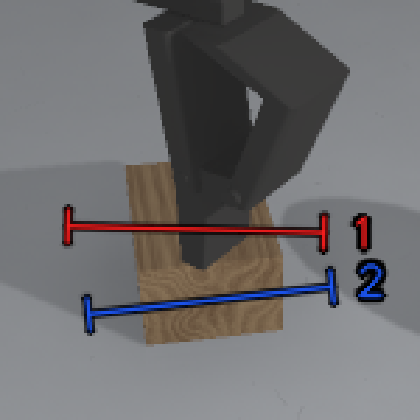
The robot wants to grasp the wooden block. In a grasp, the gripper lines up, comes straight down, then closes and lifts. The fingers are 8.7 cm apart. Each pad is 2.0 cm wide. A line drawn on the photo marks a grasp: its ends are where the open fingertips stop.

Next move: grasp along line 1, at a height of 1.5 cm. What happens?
It's held firmly, and lifts cleanly.
